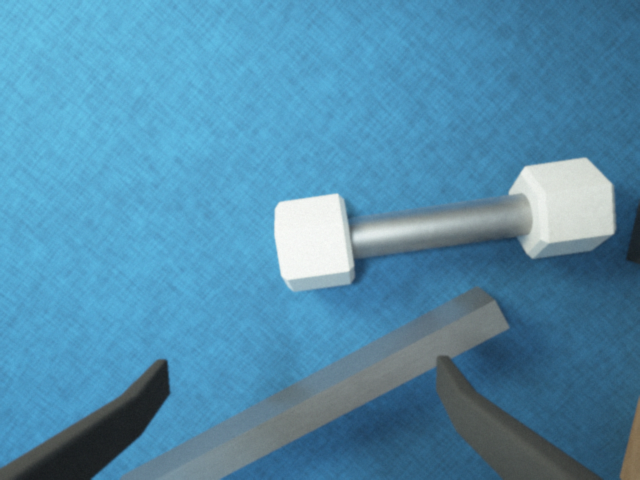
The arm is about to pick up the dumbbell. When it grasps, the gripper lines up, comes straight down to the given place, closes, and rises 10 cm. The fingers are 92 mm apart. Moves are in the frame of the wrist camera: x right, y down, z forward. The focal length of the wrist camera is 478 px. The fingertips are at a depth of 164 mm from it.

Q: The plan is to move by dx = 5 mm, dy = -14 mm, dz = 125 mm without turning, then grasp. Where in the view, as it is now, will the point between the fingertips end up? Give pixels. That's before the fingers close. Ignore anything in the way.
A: (317, 293)

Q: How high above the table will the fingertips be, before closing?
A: 15 mm

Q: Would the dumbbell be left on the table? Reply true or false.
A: true

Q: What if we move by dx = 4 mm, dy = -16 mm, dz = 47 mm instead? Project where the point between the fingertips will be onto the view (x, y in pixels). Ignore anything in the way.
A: (314, 310)

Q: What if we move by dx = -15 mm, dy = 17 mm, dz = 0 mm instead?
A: (259, 425)

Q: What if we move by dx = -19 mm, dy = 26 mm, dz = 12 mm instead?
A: (253, 437)

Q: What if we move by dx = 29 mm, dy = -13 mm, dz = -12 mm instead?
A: (392, 346)

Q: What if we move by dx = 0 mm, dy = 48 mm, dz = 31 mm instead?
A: (304, 470)

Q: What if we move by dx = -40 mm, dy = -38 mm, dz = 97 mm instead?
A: (235, 255)

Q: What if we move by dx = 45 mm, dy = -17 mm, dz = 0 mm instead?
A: (432, 327)

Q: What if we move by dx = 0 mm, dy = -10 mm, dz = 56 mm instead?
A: (306, 319)
